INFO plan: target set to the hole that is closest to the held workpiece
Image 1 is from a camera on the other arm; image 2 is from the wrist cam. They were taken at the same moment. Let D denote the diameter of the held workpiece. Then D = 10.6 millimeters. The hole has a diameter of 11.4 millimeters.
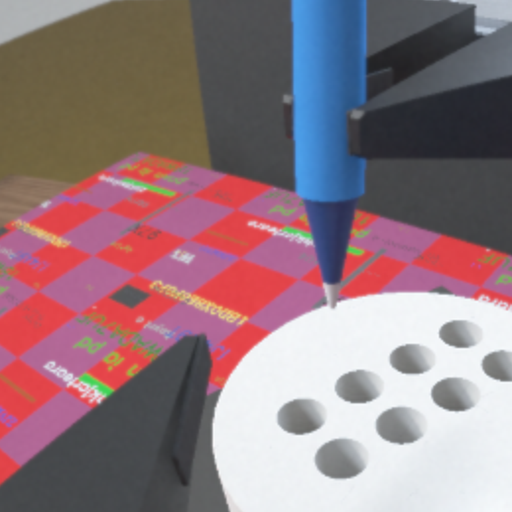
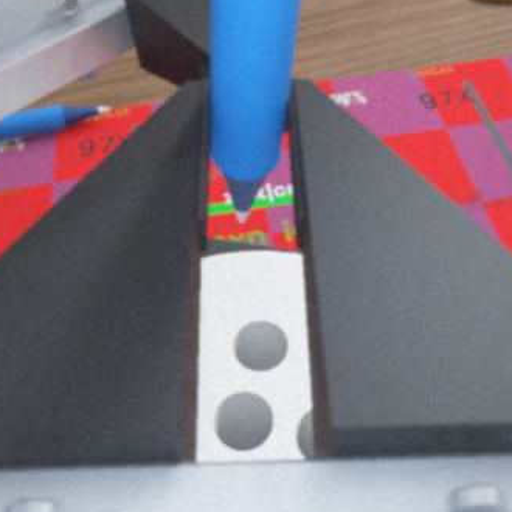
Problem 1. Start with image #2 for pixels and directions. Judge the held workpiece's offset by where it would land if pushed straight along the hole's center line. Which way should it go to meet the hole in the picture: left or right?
Right
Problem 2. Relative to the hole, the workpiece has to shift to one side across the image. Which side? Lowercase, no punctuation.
right
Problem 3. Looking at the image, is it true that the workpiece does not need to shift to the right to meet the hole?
No
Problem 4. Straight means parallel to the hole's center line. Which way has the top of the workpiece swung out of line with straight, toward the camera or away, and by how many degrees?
Toward the camera, 8.8°
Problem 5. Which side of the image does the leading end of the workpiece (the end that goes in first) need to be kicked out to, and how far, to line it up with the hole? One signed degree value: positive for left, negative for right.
-4.3°
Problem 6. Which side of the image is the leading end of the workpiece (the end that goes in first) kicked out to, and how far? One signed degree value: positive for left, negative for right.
4.3°
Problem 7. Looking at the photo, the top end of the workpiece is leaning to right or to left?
right
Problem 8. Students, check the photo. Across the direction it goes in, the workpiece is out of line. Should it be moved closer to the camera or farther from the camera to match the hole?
Closer
